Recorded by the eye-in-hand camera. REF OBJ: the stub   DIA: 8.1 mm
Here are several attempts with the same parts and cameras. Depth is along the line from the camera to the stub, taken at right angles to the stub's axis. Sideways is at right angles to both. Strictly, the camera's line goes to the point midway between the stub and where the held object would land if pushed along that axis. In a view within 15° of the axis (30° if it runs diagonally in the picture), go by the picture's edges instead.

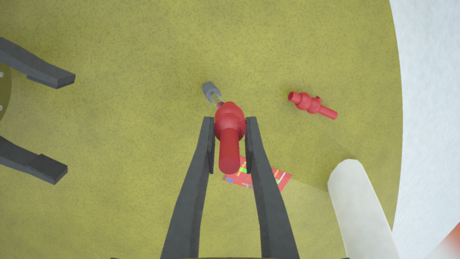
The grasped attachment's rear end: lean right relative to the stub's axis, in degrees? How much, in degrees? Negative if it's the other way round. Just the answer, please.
-13
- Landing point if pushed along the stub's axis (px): (227, 105)
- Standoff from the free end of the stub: 0.007 m

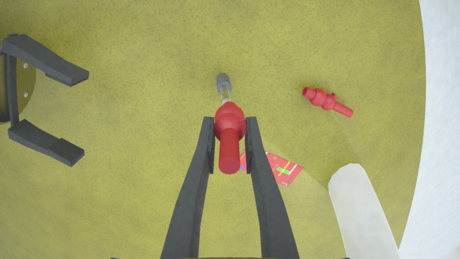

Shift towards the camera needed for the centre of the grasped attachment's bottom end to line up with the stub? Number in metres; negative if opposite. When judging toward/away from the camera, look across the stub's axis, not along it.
0.000

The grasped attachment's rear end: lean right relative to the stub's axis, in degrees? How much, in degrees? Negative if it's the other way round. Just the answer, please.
-4
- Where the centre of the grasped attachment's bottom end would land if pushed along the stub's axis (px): (228, 102)
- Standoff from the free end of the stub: 0.013 m

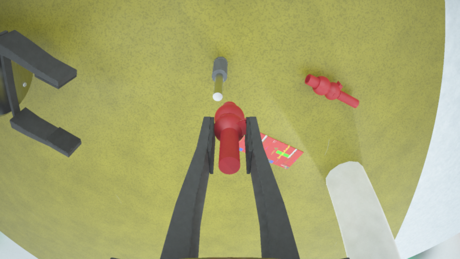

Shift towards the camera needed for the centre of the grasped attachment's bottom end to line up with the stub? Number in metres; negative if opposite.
0.005

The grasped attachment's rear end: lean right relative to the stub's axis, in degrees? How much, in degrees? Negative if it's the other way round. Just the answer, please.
0
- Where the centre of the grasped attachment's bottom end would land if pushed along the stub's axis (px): (229, 102)
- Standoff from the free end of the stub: 0.009 m

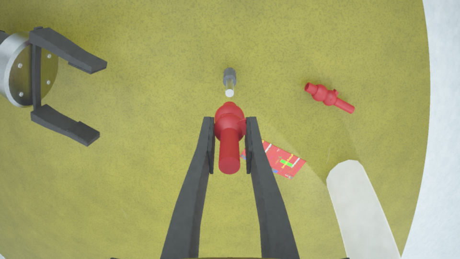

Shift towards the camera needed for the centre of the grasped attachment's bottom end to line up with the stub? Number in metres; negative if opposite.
0.000

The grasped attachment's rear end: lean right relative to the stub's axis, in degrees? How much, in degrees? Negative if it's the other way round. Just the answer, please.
0
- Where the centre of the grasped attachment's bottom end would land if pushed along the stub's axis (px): (229, 93)

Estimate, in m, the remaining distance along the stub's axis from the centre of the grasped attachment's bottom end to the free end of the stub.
Unclear from this far: roughly 0.017 to 0.041 m. A closer look would help.

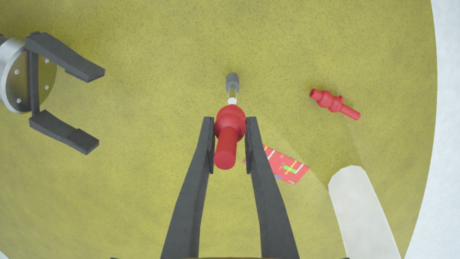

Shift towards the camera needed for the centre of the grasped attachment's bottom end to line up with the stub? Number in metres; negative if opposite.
-0.002

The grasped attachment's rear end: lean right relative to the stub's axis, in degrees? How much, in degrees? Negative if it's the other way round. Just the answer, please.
-3
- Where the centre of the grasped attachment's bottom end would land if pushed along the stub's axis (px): (232, 99)
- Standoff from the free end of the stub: 0.026 m

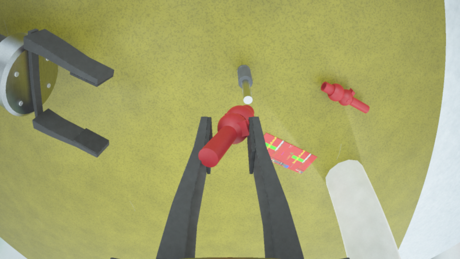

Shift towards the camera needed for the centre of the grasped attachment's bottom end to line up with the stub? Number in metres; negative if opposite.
-0.001

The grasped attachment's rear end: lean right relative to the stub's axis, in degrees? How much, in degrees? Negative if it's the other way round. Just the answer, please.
-17
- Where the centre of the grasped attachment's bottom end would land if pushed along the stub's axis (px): (245, 99)
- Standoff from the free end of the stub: 0.023 m

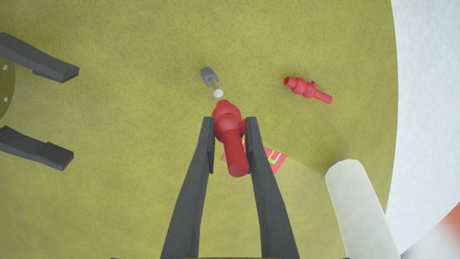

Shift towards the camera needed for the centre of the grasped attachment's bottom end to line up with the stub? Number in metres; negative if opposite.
0.004

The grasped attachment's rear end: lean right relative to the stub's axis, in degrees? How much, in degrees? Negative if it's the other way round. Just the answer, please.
-7
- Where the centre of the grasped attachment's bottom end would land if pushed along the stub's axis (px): (218, 97)
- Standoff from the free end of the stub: 0.020 m
